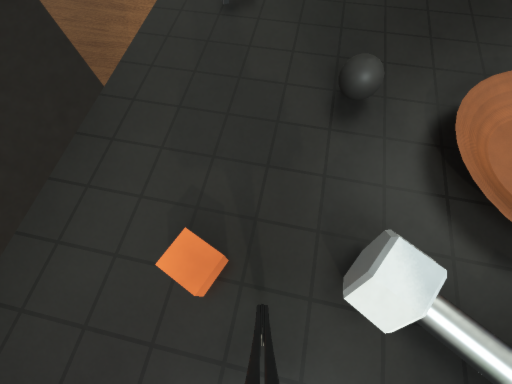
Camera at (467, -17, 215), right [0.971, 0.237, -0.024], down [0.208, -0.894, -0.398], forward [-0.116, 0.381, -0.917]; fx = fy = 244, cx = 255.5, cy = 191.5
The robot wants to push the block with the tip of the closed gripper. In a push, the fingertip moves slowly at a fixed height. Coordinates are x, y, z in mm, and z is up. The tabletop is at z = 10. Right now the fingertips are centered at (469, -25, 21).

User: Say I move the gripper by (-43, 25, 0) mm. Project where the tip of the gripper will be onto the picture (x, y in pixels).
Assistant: (215, 259)

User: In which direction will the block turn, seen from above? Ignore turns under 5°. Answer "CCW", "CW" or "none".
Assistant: CCW

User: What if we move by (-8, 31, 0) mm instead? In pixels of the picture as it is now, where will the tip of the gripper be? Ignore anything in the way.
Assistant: (261, 263)

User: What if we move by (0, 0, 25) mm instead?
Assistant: (262, 311)
